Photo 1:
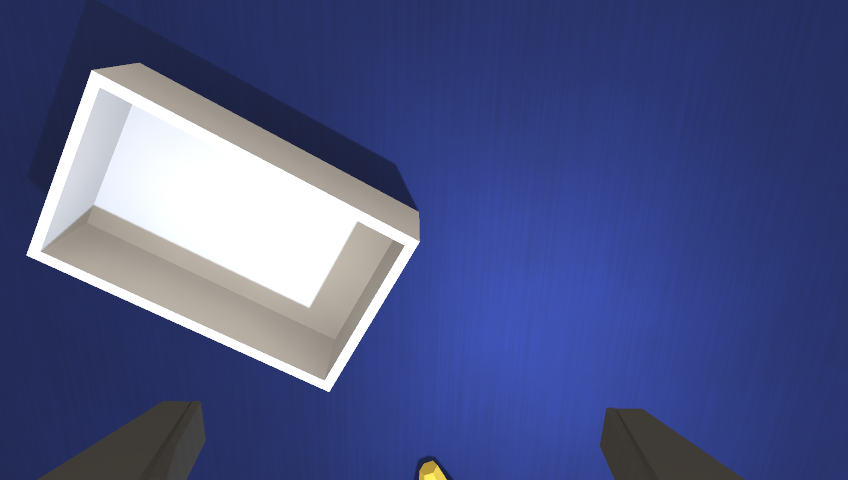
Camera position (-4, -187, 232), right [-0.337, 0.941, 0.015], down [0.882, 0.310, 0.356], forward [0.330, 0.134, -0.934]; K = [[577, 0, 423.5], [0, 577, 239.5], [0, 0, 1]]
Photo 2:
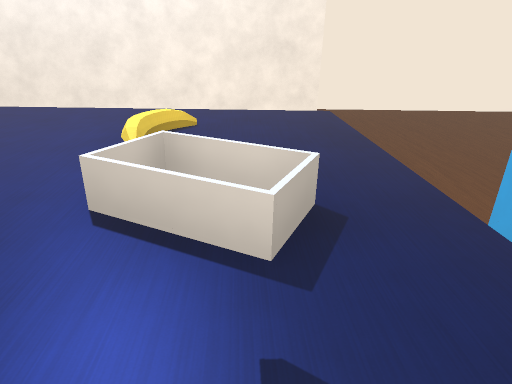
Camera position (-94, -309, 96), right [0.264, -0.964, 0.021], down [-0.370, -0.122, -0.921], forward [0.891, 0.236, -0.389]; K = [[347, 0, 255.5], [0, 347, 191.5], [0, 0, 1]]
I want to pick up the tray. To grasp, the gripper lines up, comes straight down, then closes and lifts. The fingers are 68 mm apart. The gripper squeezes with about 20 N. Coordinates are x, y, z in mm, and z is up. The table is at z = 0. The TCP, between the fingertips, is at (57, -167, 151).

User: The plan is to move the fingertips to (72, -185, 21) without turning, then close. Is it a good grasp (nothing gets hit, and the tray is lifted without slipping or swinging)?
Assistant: Yes

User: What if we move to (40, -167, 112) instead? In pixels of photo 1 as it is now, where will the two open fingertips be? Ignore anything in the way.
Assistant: (279, 248) and (583, 255)

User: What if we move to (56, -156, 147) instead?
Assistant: (275, 420) and (653, 426)
